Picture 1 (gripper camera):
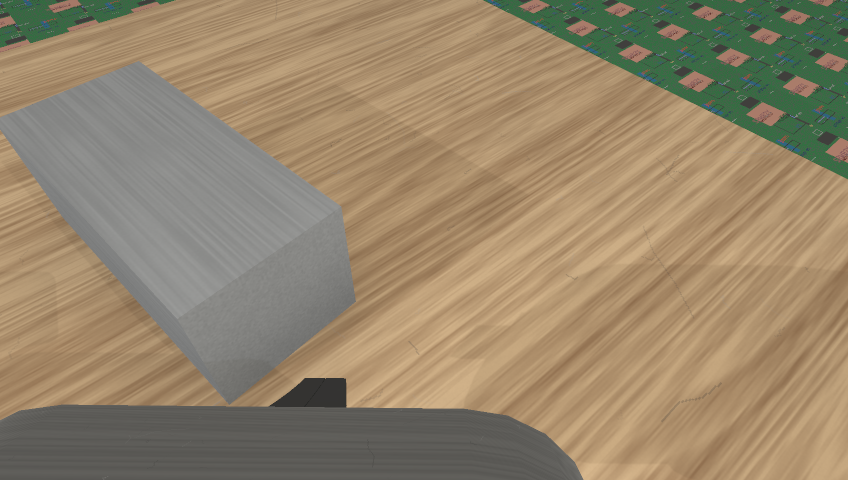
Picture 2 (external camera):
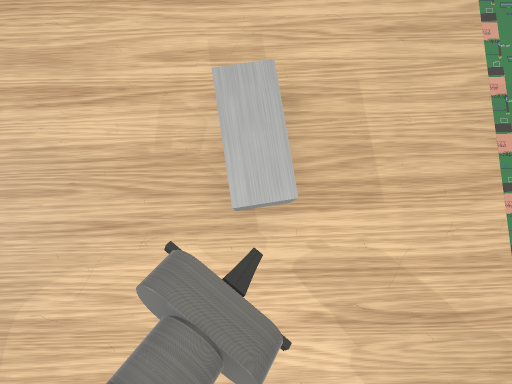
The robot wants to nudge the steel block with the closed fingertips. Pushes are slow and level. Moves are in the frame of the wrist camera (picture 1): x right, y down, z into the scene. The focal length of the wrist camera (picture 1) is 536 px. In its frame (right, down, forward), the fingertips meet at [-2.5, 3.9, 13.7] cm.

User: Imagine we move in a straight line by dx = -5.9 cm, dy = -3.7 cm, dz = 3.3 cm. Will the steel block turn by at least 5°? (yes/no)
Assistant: yes

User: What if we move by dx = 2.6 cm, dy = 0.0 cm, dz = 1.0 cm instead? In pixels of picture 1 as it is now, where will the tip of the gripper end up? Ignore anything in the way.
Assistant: [429, 380]
